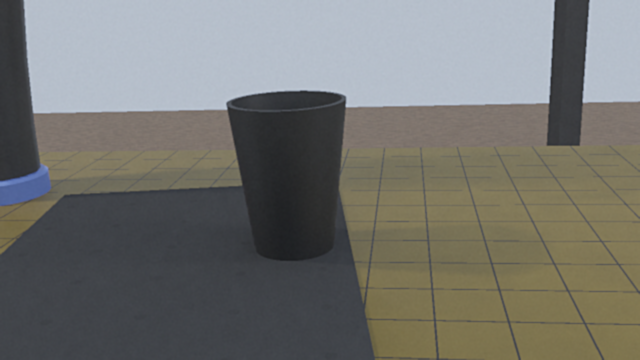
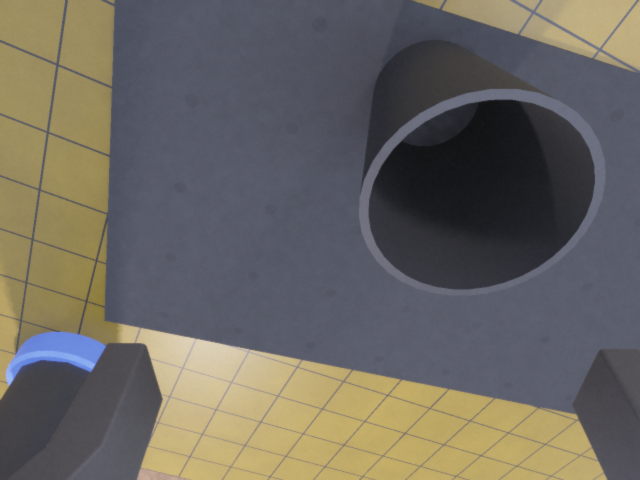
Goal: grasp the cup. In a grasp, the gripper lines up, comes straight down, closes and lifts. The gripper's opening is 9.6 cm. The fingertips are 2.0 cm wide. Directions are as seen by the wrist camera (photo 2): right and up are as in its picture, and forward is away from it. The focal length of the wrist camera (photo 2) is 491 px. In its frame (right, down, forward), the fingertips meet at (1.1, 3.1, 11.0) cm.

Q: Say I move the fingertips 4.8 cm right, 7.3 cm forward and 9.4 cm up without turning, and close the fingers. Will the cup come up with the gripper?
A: No
